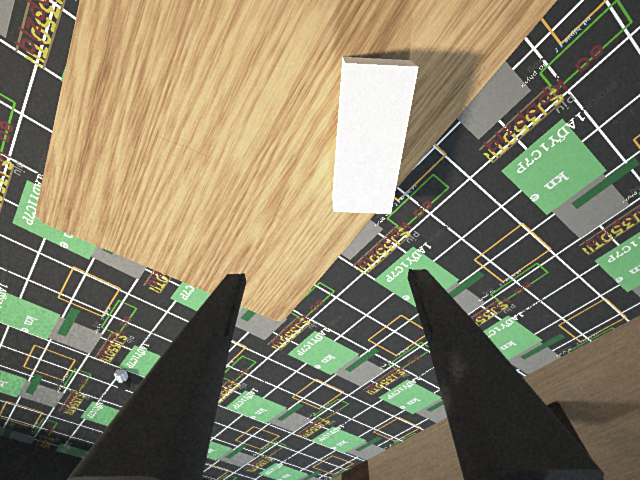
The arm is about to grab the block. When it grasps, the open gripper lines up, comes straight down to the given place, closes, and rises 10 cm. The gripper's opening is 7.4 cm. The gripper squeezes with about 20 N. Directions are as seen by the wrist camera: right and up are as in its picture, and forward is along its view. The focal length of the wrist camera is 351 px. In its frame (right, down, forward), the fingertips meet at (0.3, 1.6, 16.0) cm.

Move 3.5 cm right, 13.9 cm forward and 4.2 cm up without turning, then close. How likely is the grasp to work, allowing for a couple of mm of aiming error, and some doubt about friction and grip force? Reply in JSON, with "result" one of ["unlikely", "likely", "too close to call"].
{"result": "unlikely"}
